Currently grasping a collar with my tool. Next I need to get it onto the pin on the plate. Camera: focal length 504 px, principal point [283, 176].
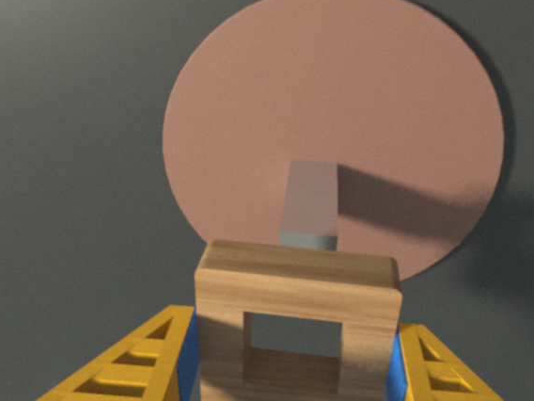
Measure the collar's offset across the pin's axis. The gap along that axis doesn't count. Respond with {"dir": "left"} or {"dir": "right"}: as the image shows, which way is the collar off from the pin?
{"dir": "left"}
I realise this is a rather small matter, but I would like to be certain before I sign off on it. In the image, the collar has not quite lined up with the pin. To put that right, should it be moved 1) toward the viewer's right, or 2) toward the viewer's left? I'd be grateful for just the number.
1
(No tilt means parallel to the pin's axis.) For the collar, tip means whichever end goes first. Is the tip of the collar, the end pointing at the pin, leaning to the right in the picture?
Yes
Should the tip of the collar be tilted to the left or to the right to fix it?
The tip should be tilted to the left.
